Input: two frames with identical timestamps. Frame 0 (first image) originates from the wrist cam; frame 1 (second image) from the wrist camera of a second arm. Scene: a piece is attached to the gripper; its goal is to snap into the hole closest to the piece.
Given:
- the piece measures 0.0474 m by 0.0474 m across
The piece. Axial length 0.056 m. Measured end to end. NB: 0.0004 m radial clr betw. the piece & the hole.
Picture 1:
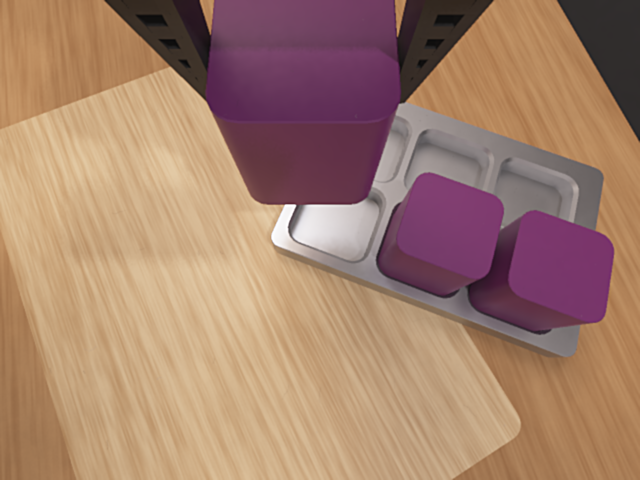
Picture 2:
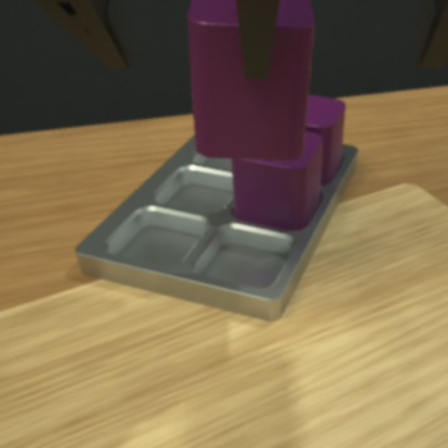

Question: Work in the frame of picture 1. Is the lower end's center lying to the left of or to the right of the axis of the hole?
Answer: left

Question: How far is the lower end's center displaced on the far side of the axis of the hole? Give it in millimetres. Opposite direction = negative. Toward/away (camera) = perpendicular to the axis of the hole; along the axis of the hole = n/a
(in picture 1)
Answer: -8.4

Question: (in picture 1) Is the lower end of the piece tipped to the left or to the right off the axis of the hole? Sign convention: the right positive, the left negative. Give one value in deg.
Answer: 2

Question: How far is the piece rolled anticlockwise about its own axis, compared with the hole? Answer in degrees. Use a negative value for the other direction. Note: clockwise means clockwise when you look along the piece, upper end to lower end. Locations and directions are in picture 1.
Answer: 21

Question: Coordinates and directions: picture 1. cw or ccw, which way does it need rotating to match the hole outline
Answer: cw

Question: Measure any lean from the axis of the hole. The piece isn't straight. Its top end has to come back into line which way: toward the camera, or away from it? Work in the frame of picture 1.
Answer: away

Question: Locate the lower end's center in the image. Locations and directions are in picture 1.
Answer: (309, 148)

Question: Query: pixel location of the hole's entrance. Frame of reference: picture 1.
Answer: (337, 214)

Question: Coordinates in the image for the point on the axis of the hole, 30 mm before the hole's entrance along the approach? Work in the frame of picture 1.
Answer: (342, 194)

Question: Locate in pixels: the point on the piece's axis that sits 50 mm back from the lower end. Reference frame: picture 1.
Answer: (304, 55)

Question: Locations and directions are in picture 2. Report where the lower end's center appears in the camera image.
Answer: (250, 132)

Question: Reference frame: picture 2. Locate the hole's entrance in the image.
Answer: (245, 253)

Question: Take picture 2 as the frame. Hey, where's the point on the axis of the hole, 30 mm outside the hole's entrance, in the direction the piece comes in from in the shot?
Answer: (242, 210)

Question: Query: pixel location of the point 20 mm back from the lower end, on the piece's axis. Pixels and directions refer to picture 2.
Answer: (250, 91)

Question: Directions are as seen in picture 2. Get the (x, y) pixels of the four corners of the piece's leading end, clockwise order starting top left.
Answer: (202, 107), (299, 111), (304, 161), (193, 158)

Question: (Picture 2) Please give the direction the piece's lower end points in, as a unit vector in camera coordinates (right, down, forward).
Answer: [-0.07, 0.74, 0.67]

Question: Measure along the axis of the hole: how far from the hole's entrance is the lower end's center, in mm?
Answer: 84.6 mm

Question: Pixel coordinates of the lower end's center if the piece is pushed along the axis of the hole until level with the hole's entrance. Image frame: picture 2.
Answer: (255, 274)

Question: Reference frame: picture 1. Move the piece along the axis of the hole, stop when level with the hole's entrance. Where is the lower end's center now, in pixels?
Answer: (307, 223)
